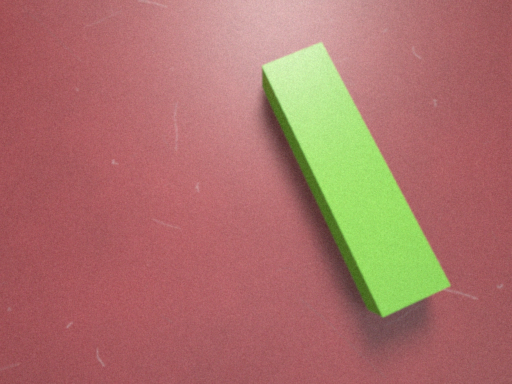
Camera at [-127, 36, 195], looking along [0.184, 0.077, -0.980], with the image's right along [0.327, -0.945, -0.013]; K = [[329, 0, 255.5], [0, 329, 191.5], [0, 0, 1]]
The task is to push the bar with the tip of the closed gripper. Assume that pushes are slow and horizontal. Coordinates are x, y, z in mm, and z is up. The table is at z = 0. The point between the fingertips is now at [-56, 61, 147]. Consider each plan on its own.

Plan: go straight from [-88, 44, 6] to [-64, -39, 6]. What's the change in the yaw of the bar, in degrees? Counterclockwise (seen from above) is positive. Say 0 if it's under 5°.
37

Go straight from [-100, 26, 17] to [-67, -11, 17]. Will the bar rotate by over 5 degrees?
Yes.

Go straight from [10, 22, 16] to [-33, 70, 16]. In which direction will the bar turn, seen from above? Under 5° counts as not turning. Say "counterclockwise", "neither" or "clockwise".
counterclockwise
